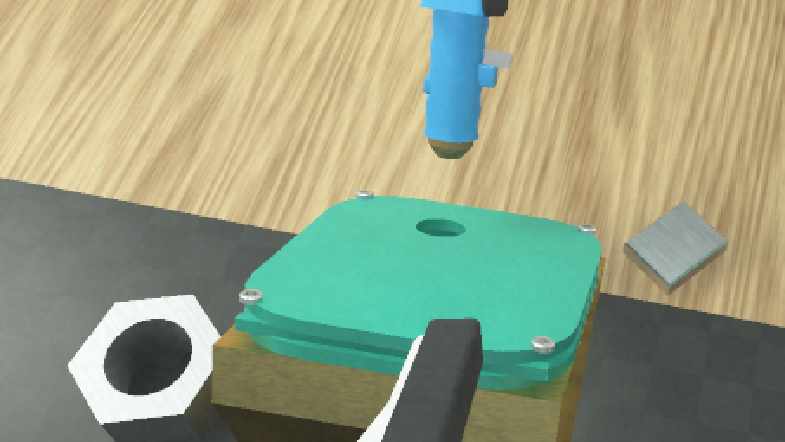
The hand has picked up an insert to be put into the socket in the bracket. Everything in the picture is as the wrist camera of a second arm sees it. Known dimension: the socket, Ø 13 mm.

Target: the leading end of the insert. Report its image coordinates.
(449, 156)
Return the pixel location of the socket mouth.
(440, 227)
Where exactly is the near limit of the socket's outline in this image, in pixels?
(440, 236)
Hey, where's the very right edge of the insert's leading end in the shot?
(461, 157)
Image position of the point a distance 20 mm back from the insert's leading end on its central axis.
(455, 80)
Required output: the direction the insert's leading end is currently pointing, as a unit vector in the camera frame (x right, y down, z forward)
[-0.12, 0.95, 0.30]
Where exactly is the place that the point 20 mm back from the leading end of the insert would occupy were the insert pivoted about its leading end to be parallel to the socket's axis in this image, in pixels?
(455, 80)
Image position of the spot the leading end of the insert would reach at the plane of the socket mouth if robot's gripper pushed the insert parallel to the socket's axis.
(444, 222)
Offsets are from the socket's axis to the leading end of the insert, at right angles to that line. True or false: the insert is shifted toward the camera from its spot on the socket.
False
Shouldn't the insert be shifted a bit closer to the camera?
Yes
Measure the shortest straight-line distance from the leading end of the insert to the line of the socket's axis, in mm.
4.5
